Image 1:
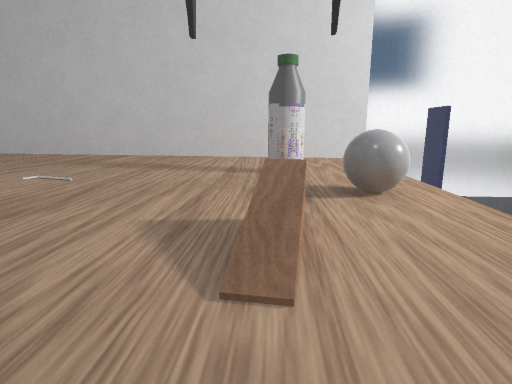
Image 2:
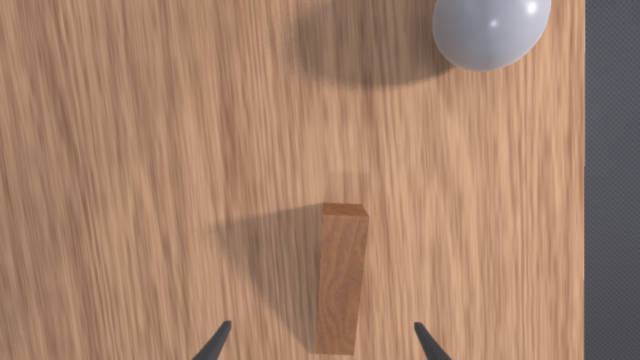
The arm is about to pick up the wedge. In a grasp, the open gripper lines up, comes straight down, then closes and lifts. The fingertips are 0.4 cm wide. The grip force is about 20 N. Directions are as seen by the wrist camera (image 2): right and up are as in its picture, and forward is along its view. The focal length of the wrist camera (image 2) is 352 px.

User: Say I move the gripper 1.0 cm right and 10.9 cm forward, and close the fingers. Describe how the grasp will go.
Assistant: It's held firmly, and lifts cleanly.

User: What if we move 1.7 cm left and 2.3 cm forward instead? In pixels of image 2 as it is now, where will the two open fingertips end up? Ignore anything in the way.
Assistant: [209, 304] and [366, 306]
